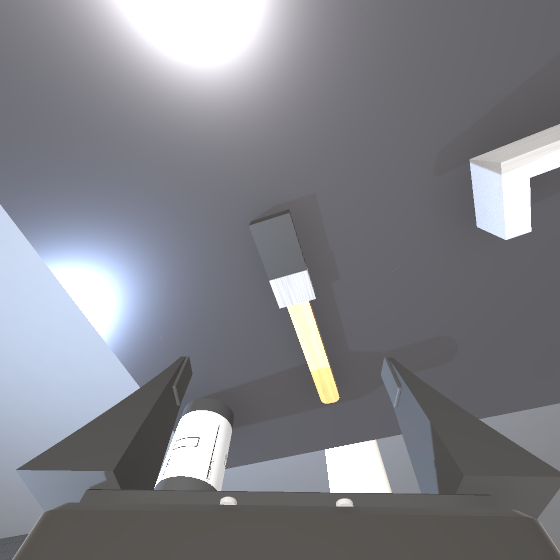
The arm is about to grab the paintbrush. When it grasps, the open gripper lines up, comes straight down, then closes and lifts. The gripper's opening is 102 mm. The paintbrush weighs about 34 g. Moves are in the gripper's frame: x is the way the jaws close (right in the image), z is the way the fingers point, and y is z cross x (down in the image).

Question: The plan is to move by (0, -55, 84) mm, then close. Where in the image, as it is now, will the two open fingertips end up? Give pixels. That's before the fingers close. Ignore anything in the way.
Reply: (215, 223) and (357, 222)

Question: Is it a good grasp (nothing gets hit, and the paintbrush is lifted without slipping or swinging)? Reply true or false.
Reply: true

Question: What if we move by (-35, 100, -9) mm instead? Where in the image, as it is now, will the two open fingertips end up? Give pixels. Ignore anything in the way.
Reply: (157, 489) and (311, 491)

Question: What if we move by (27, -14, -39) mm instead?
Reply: (224, 408) and (488, 410)
